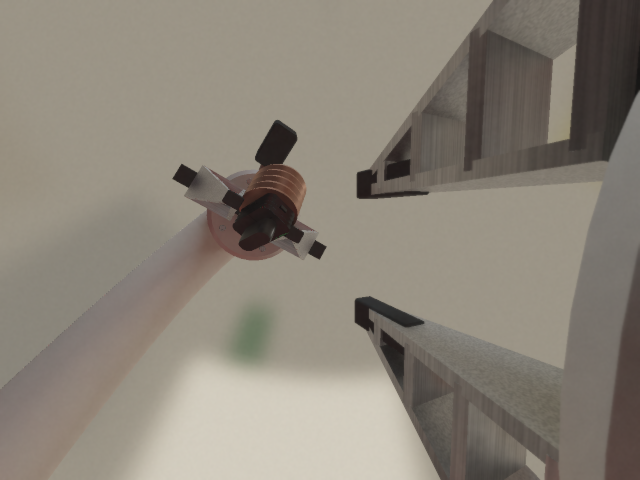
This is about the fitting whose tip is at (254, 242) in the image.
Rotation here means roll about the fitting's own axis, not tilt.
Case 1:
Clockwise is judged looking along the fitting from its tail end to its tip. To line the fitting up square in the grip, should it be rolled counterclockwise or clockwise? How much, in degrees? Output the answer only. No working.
Clockwise, 18.7°
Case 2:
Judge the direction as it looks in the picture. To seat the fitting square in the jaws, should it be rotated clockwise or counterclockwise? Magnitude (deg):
Counterclockwise, 18.7°
